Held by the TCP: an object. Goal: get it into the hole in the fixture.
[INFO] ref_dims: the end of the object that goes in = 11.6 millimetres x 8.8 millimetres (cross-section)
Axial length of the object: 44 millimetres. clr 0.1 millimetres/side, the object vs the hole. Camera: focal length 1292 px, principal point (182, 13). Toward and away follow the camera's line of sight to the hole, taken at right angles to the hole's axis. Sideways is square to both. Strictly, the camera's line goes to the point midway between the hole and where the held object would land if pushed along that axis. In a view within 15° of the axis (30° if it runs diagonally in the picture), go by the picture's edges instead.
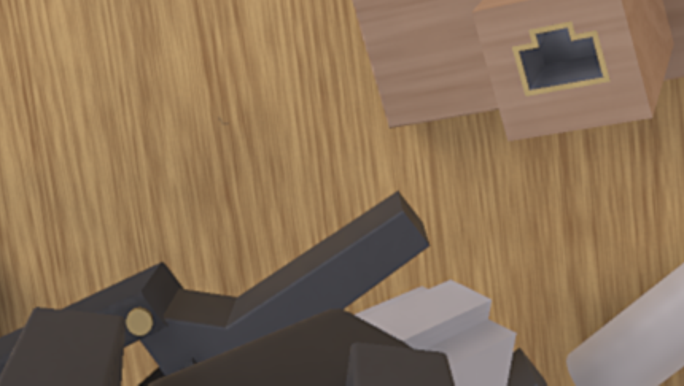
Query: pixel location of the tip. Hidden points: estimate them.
(464, 337)
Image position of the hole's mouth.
(560, 63)
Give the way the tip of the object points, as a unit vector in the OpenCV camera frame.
[0.73, -0.11, 0.67]
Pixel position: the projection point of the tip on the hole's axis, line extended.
(436, 287)
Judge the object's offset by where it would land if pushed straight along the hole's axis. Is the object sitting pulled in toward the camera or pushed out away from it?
Pushed out away from the camera, 4 mm.
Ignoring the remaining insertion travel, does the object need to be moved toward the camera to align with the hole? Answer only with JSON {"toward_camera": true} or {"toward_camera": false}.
{"toward_camera": true}
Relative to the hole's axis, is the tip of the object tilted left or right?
Right
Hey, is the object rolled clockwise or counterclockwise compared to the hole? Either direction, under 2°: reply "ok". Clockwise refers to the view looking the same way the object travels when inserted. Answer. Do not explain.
Clockwise
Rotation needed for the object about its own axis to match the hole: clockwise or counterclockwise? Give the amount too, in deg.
Counterclockwise, 23.2°
